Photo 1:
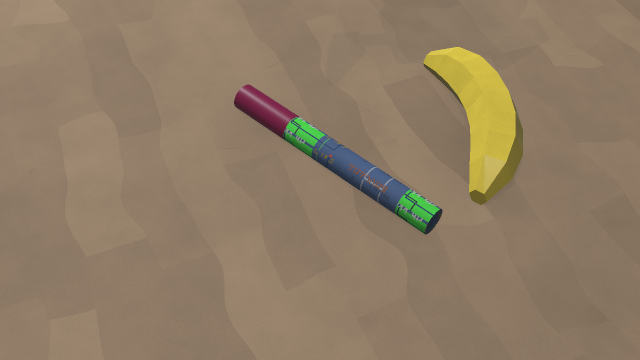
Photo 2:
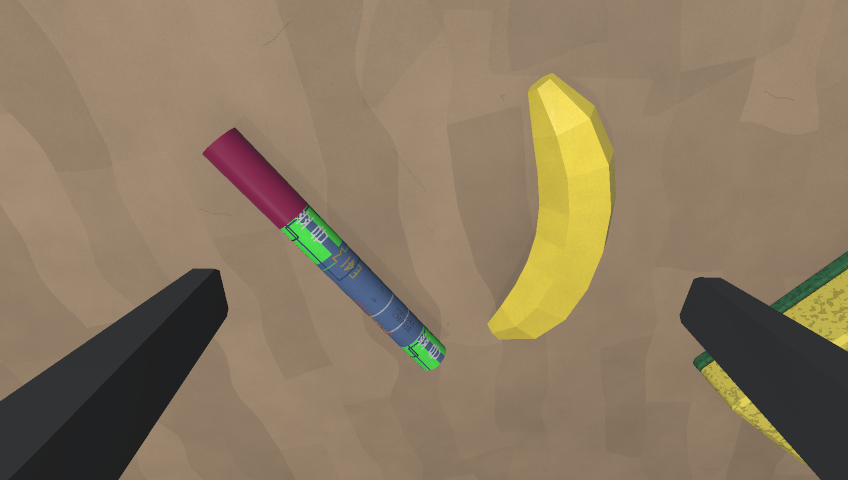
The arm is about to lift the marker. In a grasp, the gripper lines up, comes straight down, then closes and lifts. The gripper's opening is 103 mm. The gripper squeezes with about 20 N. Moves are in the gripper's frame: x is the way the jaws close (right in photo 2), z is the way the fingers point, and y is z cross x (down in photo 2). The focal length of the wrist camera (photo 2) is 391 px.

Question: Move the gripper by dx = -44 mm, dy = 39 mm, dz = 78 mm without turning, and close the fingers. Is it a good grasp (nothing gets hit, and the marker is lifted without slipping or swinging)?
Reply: No

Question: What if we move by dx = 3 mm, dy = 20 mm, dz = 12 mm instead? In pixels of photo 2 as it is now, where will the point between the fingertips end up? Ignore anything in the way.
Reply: (458, 329)

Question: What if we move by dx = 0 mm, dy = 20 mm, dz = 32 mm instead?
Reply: (445, 290)

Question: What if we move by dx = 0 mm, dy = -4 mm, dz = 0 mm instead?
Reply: (459, 279)
